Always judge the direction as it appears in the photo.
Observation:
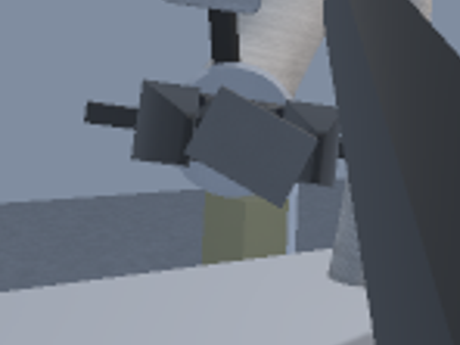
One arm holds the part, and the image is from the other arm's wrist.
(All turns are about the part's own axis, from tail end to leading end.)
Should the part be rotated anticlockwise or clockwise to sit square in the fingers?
anticlockwise
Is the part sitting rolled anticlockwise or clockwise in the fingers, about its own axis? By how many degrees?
clockwise, 21°
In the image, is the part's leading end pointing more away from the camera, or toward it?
toward
